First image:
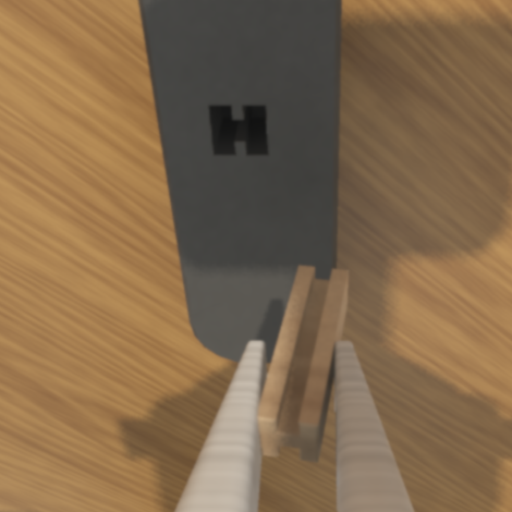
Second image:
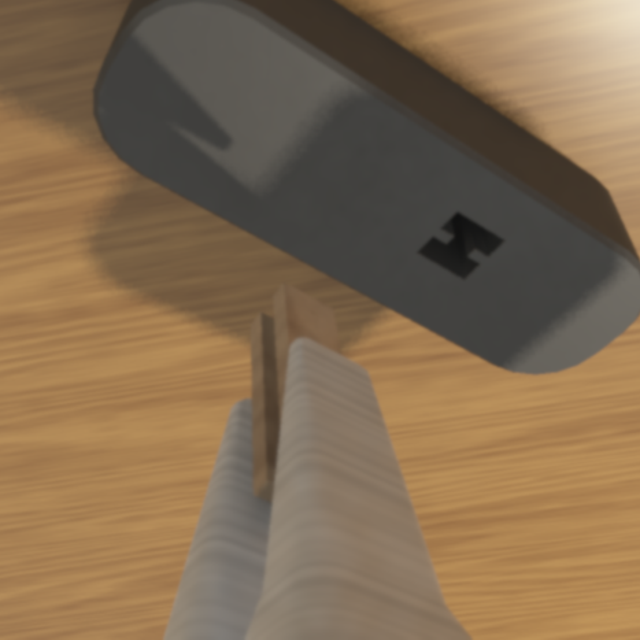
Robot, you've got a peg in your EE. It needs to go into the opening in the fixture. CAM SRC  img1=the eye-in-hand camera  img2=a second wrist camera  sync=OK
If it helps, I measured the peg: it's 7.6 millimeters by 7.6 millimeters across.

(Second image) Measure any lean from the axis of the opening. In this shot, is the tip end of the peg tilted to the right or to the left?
It's tilted to the left.

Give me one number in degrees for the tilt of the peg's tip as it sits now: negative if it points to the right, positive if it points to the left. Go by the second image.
+5°

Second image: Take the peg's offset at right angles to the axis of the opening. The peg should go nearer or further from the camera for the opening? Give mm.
Further, 3 mm.

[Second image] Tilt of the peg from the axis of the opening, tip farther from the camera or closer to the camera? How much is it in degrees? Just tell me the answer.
7 degrees farther
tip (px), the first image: (323, 285)
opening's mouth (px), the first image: (239, 131)
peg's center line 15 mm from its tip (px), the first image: (307, 357)
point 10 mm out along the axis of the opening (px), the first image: (232, 164)
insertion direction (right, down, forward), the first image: [0.00, -0.61, 0.79]
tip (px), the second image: (292, 315)
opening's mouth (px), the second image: (460, 246)
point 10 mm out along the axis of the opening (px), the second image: (470, 294)
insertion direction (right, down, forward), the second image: [0.00, -0.61, 0.79]
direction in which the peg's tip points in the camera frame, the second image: [-0.08, -0.50, 0.86]
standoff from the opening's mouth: 14 mm
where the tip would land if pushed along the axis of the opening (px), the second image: (294, 245)
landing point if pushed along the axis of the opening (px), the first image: (323, 230)

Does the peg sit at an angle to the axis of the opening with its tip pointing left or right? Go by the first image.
right
